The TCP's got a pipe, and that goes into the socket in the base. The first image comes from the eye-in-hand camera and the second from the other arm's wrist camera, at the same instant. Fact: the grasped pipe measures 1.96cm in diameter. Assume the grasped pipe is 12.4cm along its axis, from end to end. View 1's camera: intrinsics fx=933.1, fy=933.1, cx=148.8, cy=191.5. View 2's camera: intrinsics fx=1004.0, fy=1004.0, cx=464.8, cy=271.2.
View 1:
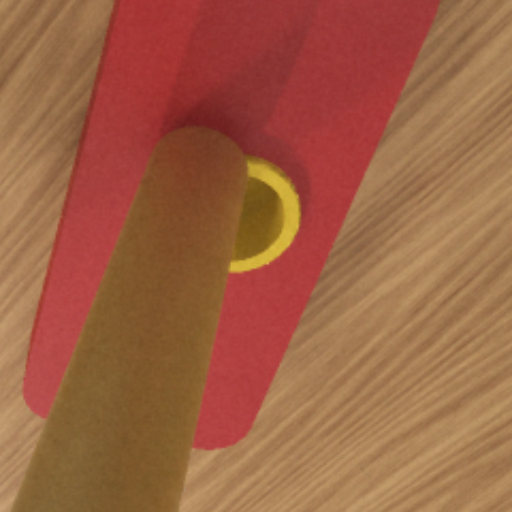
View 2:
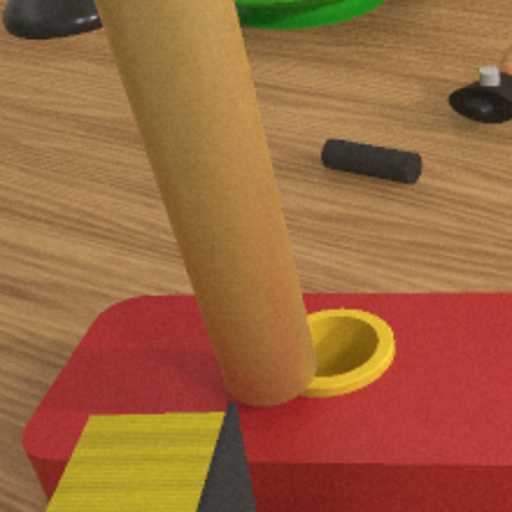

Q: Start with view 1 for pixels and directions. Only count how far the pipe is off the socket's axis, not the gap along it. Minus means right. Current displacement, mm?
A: 5.7 mm
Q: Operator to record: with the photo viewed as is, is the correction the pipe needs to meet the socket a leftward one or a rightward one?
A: Rightward
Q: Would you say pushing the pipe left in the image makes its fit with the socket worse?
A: Yes
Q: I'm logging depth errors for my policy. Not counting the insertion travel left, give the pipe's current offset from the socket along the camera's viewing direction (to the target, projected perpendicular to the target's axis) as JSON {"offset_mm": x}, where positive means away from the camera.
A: {"offset_mm": -13.6}
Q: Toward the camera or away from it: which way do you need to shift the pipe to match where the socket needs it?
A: Away
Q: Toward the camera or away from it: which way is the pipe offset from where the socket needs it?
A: Toward
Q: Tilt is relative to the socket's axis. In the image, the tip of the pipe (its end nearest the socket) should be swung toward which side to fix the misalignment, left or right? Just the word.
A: left
